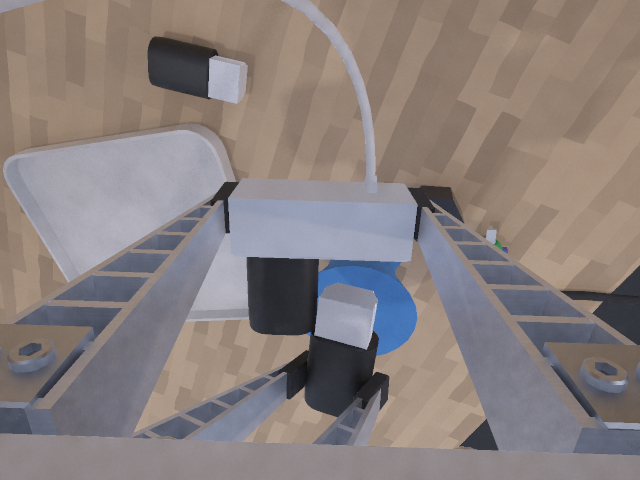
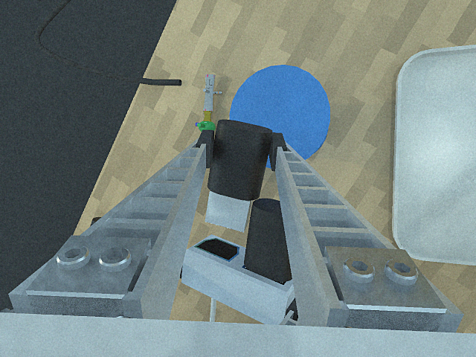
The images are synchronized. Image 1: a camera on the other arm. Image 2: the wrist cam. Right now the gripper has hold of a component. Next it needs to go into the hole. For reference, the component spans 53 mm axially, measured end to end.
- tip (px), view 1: (350, 294)
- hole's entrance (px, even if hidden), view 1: (365, 246)
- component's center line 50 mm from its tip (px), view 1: (335, 395)
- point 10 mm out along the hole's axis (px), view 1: (363, 270)
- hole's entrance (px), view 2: (219, 248)
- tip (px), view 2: (227, 221)
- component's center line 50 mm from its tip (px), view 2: (244, 131)
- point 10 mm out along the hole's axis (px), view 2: (221, 232)
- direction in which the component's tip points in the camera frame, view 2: [-0.17, 0.93, 0.34]
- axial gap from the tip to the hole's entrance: 19 mm
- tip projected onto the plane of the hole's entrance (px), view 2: (224, 252)
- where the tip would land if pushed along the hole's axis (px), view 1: (353, 248)
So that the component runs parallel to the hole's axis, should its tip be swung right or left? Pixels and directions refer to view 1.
left
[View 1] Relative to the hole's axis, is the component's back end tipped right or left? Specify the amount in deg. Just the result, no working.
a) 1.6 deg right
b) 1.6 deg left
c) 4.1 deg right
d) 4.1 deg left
d
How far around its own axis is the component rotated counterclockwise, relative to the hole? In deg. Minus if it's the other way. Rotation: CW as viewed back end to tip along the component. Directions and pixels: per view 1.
16.9
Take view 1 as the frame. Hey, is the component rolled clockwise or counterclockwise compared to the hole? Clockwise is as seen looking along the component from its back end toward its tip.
counterclockwise
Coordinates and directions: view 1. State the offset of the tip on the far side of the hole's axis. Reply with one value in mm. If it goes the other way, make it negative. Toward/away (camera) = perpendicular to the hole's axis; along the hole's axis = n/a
-3
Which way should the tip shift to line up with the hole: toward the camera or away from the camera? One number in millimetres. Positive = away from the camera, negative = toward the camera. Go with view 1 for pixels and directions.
3
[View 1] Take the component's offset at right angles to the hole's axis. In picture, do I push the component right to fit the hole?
Yes
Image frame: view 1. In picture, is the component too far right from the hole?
No
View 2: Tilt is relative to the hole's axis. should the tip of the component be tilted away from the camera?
no
